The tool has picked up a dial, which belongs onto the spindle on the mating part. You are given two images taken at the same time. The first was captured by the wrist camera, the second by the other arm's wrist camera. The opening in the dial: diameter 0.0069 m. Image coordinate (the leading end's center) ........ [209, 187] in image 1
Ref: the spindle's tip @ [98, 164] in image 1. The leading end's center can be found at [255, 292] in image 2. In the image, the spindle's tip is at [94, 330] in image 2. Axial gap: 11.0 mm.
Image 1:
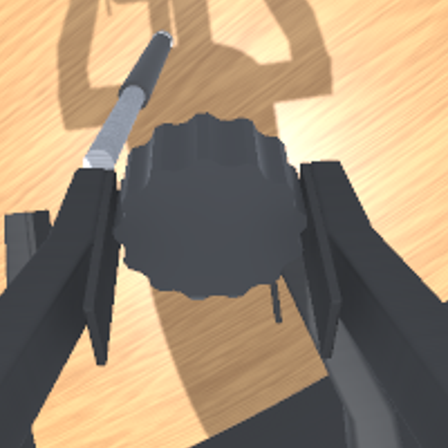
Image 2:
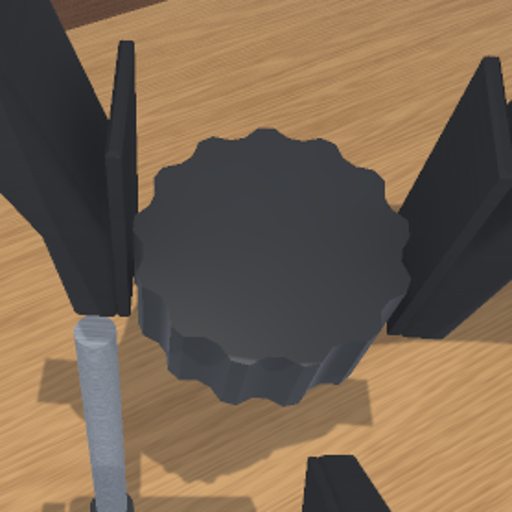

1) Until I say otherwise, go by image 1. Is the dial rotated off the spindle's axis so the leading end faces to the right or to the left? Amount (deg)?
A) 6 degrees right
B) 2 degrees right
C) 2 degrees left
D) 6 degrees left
D

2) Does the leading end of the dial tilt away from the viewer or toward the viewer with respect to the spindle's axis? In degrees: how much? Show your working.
Leading end at [209, 187]
10 mm back along its center line: [210, 222]
If it were straight, that would be at [208, 209]
The difference has a component of 13.2 px away from the viewer
At about 5.13 px/mm, that's 13.2 / 5.13 = 2.6 mm
Its tail end leans asin(2.6 / 10) = 15° that way, so its leading end points toward the viewer
=> 15 degrees toward
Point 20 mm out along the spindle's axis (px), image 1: [78, 202]
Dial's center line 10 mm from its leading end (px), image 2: [266, 255]
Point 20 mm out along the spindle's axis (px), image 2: [85, 231]
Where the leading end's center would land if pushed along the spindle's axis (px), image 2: [247, 343]
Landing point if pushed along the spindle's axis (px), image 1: [210, 167]

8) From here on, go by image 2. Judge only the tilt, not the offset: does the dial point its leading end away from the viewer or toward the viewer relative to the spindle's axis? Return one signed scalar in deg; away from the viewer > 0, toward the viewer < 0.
16

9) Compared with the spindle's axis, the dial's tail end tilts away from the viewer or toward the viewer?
Toward

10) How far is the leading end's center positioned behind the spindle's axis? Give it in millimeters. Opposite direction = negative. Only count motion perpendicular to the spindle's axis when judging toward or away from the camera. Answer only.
-1.9

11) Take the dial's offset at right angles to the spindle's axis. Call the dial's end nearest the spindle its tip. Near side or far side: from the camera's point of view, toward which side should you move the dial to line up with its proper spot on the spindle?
Far side

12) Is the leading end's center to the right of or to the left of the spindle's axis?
Right

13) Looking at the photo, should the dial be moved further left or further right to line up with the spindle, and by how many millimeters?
Further left, 23.2 mm
